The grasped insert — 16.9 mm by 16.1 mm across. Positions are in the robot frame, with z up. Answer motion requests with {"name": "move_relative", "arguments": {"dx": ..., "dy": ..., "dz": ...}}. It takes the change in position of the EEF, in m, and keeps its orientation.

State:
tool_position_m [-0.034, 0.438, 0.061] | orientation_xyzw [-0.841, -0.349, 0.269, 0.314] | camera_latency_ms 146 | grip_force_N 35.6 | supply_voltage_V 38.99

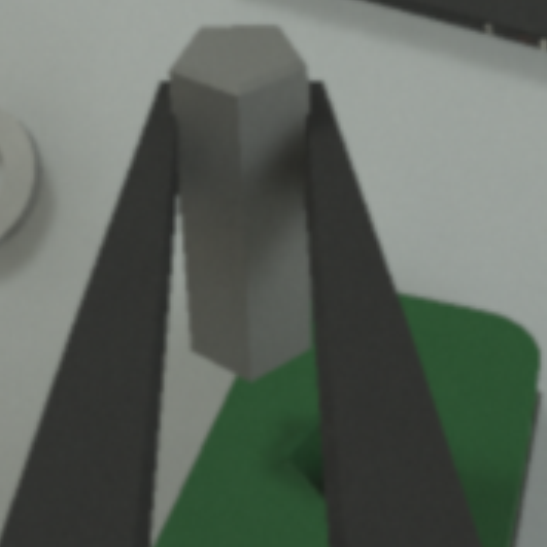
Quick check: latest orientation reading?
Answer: [-0.841, -0.349, 0.269, 0.314]

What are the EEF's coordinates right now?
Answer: [-0.034, 0.438, 0.061]
